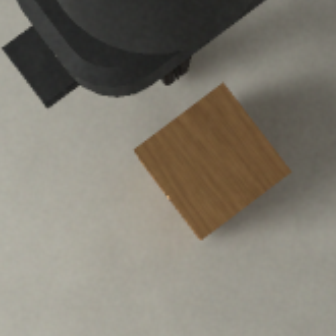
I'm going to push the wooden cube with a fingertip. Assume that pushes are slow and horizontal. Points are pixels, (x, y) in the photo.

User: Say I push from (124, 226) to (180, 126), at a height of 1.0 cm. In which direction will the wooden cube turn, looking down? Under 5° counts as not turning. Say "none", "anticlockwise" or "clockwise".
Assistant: clockwise
